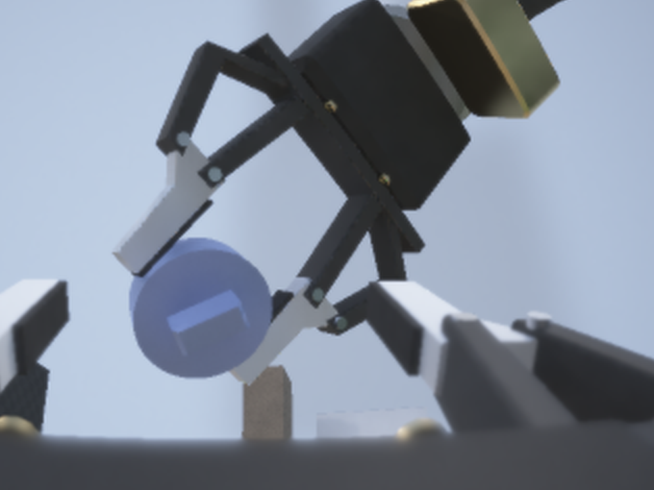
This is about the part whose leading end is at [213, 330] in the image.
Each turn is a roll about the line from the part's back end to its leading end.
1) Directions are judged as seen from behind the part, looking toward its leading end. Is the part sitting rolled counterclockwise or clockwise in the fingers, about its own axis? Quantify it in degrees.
counterclockwise, 20°

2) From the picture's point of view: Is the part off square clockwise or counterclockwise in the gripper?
clockwise

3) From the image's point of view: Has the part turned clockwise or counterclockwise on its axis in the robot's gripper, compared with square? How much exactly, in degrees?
clockwise, 20°

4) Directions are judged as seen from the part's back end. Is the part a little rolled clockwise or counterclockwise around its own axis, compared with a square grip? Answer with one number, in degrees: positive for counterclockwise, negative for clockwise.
+20

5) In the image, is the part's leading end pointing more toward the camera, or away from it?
toward
